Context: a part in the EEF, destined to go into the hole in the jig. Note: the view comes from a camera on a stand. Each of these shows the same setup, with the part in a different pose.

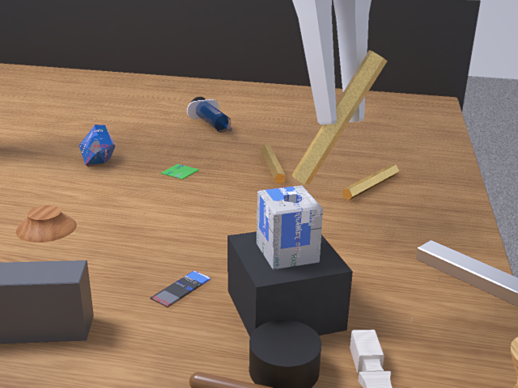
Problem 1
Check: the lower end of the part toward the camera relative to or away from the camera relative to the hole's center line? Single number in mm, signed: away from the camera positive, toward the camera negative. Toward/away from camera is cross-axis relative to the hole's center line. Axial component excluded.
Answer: -8.1

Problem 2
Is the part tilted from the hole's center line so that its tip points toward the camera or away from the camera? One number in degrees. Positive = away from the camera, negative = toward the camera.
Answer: -12

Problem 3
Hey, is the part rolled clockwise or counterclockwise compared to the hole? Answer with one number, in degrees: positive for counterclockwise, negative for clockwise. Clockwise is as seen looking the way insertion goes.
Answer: +1

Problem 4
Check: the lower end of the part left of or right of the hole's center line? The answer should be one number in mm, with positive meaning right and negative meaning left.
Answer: +3.6
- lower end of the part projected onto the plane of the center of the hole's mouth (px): (298, 204)
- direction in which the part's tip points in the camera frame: [-0.51, 0.83, 0.22]
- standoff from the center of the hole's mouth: 16.5 mm

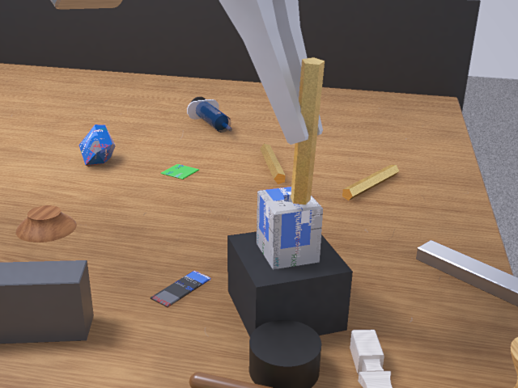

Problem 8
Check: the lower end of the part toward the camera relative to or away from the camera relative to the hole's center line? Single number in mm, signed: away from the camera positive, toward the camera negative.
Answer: -14.8

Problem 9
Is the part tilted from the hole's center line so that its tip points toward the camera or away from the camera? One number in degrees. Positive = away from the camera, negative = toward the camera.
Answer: +4

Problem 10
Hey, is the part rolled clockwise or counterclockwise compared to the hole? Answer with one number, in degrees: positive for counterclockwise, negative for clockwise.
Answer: +10

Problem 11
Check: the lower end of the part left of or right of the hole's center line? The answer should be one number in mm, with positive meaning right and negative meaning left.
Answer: +4.3
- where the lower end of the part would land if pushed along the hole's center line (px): (299, 208)
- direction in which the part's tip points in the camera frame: [-0.05, 0.87, 0.49]
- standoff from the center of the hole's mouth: 6.1 mm

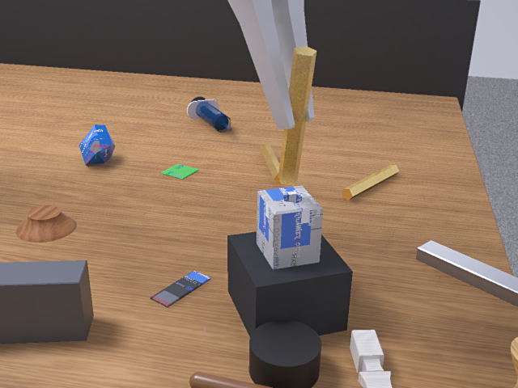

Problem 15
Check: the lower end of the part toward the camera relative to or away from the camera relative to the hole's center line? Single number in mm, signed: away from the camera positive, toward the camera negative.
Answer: -0.8

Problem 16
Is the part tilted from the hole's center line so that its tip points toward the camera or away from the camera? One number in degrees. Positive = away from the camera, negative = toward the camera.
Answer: +13

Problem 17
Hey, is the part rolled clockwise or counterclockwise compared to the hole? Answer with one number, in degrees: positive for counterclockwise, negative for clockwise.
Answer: +13

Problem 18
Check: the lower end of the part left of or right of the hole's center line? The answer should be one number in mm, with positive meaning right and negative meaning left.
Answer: -4.2
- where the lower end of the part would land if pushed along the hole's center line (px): (286, 198)
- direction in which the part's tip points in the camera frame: [-0.09, 0.79, 0.61]
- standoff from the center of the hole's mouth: 13.2 mm

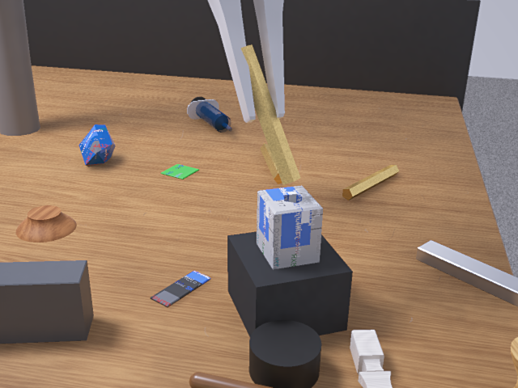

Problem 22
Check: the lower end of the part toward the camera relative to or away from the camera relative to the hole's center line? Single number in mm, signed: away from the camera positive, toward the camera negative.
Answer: -1.0

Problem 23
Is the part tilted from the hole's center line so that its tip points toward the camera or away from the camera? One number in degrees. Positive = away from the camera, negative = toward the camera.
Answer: -16

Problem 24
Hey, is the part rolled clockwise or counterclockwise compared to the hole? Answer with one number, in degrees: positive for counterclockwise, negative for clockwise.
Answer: +1

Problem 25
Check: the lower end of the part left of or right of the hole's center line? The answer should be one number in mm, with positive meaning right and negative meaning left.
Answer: -2.1
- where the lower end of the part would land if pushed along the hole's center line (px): (290, 198)
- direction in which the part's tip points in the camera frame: [0.35, 0.93, 0.13]
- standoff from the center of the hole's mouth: 12.3 mm

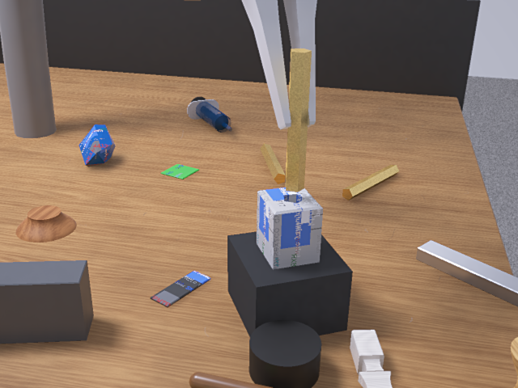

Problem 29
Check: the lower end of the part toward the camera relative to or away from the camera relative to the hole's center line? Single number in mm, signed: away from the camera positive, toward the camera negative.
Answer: 0.0

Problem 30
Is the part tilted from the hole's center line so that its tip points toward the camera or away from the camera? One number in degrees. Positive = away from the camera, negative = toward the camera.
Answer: 0

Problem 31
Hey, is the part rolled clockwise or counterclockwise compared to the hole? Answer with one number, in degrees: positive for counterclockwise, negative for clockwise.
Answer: 0

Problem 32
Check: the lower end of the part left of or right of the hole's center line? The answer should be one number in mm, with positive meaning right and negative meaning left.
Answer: 0.0
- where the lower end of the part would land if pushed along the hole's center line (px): (293, 198)
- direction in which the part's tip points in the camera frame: [-0.02, 0.91, 0.42]
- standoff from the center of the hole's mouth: 7.0 mm

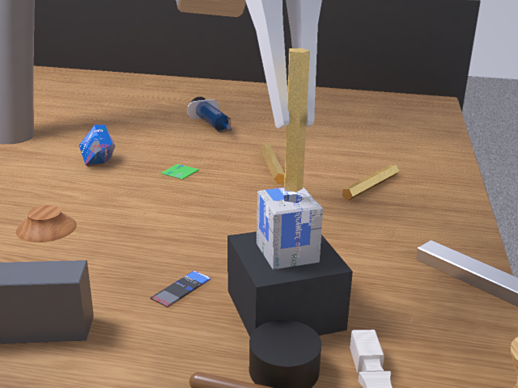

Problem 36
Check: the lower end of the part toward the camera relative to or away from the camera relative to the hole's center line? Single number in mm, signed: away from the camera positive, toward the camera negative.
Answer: 0.0

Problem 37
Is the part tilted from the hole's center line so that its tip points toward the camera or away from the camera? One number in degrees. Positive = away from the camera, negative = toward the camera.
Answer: 0

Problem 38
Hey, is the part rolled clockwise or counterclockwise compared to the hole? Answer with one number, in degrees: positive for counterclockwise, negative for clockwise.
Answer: 0

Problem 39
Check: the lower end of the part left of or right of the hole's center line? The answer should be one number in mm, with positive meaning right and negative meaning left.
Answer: -0.7
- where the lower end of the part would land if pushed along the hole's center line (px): (292, 198)
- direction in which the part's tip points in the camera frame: [-0.02, 0.91, 0.42]
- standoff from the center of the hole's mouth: 7.0 mm

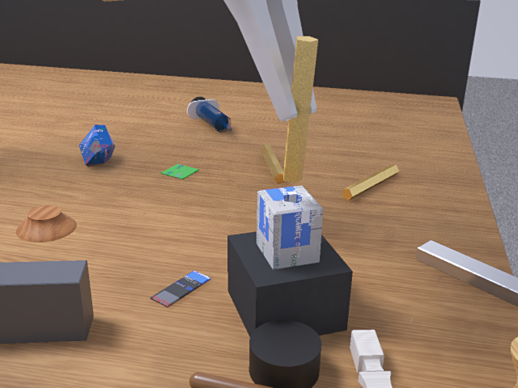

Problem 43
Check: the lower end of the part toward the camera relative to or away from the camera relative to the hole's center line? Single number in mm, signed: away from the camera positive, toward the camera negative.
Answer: -4.1

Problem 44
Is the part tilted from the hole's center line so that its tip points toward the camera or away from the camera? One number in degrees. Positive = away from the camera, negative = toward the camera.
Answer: +3

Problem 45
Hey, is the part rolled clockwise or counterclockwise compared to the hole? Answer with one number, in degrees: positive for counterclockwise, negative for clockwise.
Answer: +1

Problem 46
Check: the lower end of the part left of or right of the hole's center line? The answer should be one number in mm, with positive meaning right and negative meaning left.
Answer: -1.5
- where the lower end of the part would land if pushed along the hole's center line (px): (290, 201)
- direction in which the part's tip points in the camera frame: [-0.07, 0.88, 0.47]
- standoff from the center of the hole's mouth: 15.4 mm

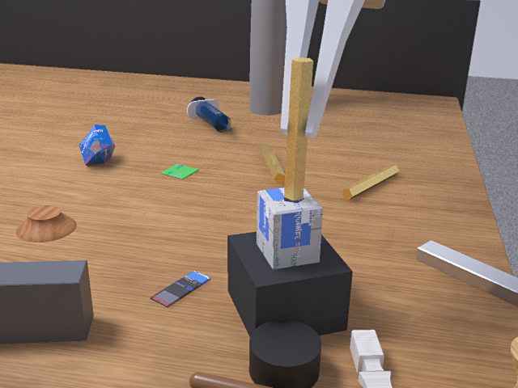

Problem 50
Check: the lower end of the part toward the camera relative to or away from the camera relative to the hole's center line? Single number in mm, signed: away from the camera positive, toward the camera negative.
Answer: 0.0

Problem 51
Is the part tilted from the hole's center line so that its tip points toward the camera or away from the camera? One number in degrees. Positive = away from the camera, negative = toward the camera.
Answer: -1

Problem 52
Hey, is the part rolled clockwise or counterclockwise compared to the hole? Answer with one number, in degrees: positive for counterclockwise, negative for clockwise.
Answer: -26

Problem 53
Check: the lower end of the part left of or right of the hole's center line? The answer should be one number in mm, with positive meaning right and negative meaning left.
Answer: +0.2
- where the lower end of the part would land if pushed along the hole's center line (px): (293, 198)
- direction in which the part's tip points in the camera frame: [-0.04, 0.91, 0.41]
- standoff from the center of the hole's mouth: 1.5 mm
